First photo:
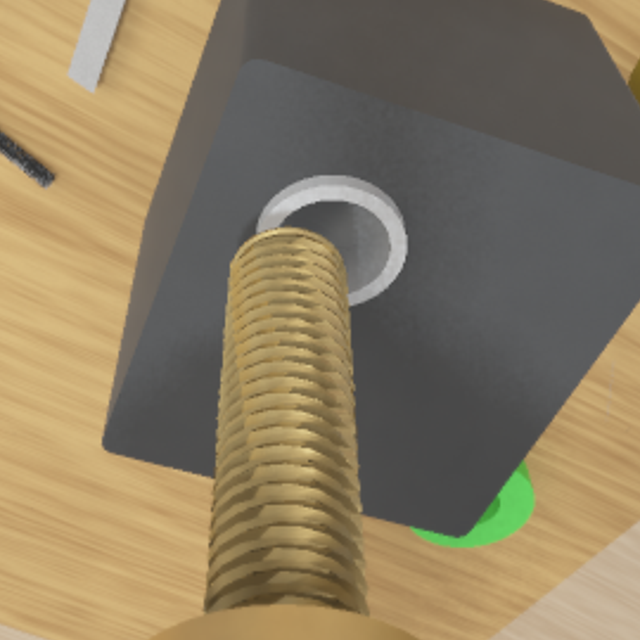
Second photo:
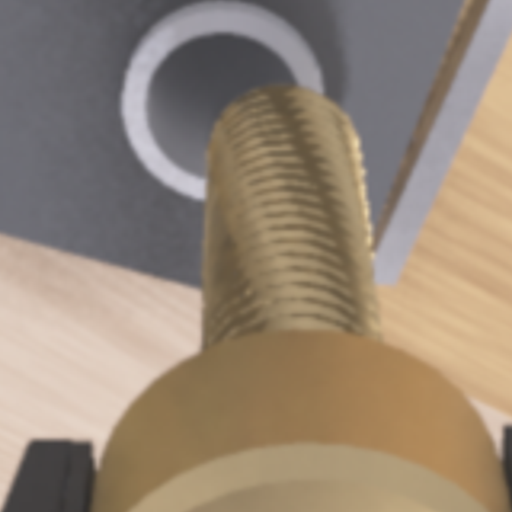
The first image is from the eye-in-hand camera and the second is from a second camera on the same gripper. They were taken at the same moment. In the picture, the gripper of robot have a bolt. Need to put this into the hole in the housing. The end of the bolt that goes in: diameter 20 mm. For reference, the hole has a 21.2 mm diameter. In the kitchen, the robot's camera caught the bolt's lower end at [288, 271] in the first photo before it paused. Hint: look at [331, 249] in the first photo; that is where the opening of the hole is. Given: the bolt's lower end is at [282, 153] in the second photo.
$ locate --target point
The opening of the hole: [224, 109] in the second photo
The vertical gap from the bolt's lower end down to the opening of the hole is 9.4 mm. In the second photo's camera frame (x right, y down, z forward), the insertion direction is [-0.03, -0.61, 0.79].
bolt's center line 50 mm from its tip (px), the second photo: [292, 351]
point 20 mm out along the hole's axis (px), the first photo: [335, 322]
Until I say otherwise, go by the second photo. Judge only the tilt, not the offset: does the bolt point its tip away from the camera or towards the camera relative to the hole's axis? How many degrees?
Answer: 0°
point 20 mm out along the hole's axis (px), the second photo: [222, 174]
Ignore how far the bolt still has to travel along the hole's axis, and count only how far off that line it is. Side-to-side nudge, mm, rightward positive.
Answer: -8 mm
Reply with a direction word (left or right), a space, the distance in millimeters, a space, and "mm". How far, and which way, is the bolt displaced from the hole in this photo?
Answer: right 8 mm
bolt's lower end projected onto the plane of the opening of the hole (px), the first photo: [288, 239]
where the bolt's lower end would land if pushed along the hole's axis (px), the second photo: [281, 123]
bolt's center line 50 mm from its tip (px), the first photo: [286, 504]
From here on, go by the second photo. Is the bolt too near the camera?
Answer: No
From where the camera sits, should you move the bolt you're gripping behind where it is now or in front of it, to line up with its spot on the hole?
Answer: In front
